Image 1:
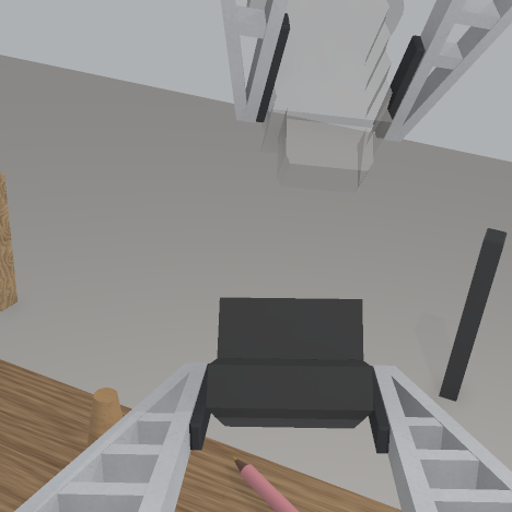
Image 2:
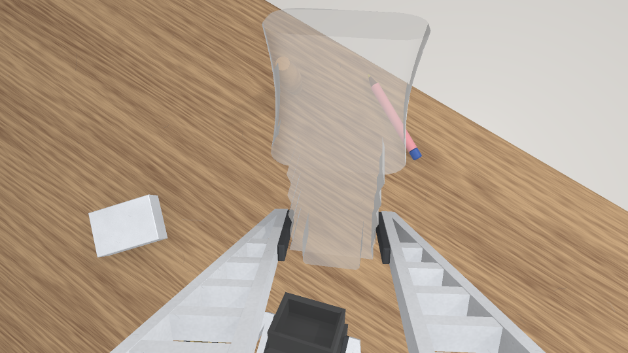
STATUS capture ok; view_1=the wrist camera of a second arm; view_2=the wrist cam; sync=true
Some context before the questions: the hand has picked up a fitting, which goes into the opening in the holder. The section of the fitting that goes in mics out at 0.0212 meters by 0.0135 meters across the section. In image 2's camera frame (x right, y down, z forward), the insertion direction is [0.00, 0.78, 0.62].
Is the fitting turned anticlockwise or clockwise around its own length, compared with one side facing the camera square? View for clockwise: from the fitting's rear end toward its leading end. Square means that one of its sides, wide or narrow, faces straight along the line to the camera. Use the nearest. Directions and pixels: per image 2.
clockwise

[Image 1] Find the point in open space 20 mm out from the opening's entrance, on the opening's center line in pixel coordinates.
(291, 225)

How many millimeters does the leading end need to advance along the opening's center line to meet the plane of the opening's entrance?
36.1 mm

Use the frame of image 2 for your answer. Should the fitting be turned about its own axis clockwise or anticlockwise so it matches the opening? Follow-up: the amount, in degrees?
10° clockwise

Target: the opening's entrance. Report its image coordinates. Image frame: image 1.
(290, 311)

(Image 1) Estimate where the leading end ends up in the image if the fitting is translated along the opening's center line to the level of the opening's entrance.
(324, 321)

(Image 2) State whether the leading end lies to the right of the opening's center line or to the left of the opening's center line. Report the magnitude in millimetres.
9.9 mm right

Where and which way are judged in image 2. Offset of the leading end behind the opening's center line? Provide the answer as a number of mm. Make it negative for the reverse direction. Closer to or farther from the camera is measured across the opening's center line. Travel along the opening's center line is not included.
6.2

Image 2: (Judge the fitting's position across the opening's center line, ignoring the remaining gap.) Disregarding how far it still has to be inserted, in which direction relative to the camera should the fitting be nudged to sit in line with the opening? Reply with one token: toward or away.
toward

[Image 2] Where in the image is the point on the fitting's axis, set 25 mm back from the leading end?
(335, 206)

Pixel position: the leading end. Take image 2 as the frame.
(332, 254)

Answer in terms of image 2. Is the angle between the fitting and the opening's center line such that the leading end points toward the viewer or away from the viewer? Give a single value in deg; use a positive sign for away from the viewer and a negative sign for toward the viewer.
-1

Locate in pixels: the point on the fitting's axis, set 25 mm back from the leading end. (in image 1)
(323, 91)

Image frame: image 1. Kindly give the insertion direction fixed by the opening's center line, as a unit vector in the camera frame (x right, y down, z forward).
[-0.02, 0.96, -0.28]

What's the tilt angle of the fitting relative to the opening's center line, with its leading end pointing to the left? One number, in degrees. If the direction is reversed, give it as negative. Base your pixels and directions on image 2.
1

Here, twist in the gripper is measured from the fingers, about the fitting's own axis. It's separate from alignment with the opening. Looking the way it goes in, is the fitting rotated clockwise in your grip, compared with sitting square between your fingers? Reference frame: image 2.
Yes

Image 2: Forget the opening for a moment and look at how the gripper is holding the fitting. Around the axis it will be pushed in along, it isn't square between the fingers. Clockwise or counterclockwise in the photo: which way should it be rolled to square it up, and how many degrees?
counterclockwise, 5 degrees

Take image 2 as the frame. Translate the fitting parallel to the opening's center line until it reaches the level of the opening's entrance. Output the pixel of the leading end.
(330, 308)

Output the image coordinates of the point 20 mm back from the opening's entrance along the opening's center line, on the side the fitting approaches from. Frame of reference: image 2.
(306, 292)

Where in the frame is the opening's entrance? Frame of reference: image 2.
(307, 320)

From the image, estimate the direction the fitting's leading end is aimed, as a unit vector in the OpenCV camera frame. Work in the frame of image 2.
[-0.01, 0.79, 0.61]

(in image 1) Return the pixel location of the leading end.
(323, 178)
